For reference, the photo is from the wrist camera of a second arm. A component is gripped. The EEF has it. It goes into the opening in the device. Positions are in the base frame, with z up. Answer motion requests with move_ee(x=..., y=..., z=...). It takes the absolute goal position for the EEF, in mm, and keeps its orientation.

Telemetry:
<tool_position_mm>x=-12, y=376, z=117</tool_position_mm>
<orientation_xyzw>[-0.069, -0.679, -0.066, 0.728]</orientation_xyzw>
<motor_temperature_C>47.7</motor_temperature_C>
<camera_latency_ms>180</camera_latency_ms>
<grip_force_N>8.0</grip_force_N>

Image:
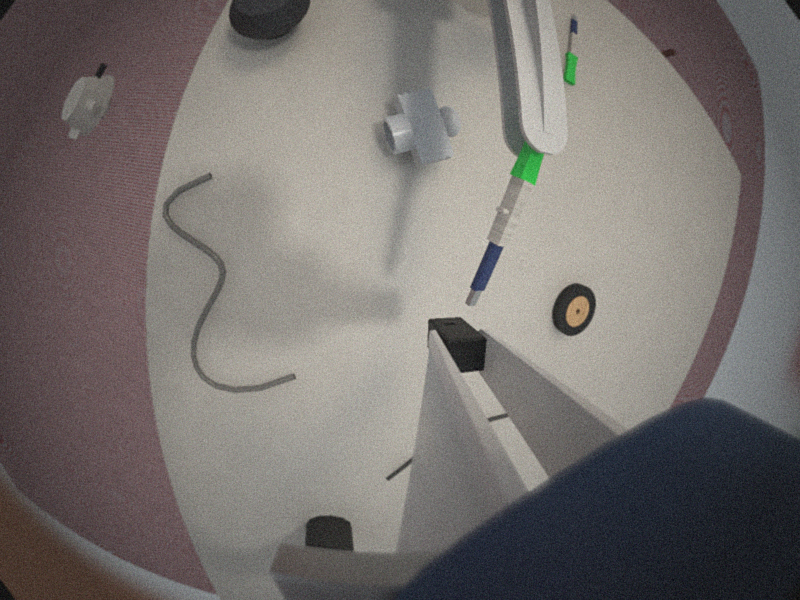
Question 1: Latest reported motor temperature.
47.7 C
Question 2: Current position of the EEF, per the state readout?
x=-12, y=376, z=117
